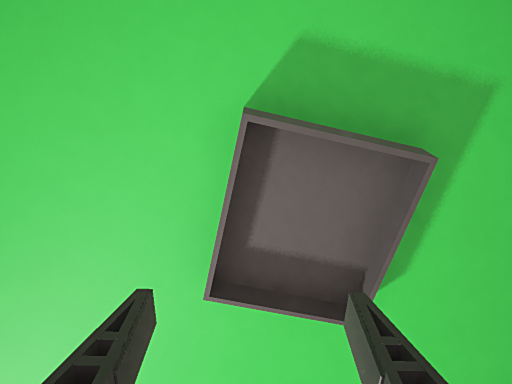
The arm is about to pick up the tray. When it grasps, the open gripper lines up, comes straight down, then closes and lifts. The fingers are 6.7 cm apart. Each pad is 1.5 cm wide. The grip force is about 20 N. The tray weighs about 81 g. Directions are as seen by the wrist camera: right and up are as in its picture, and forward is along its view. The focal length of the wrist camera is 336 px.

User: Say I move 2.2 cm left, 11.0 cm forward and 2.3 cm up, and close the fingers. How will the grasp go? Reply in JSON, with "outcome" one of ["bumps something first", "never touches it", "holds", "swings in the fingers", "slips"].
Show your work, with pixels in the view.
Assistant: Open fingertips: (172, 216) and (270, 218)
Their height above the table: 1.4 cm
Way in: clear.
The fingers overlap it by 0.8 cm from their tips.
Width at the pads: 0.6 cm
Once gripped, the pads press on it head-on.
Weight: about 81 g
Center of mass: (306, 224), 5.9 cm horizontally from the middle of where it's gripped
The pads can hold that.
Answer: {"outcome": "holds"}

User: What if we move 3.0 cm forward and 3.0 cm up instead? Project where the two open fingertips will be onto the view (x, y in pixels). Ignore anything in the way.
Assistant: (175, 214) and (327, 217)

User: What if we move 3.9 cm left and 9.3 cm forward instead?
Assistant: (136, 255) and (243, 258)

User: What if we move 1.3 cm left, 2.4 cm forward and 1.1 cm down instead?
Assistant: (141, 313) and (300, 316)

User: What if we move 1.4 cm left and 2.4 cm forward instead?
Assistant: (139, 287) and (298, 290)

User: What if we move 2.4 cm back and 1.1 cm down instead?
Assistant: (129, 375) and (368, 379)

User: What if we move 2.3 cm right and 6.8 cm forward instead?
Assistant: (234, 264) and (355, 266)

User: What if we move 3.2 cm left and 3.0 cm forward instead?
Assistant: (101, 283) and (254, 286)
